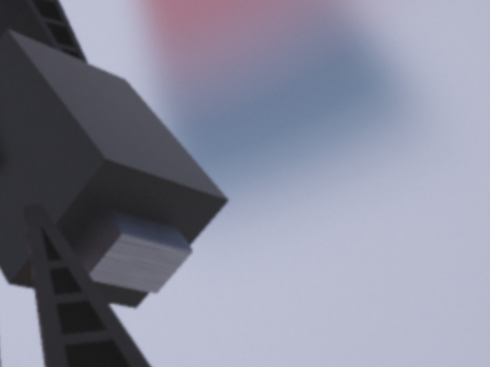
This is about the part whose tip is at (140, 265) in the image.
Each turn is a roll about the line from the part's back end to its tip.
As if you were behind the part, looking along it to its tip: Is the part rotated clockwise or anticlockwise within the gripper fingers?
Anticlockwise

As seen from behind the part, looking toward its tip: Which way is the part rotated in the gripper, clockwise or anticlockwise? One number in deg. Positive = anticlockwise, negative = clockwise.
8.2

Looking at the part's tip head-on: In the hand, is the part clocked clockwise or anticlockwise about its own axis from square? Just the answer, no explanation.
Clockwise

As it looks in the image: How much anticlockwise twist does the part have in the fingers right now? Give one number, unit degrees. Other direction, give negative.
-8.2
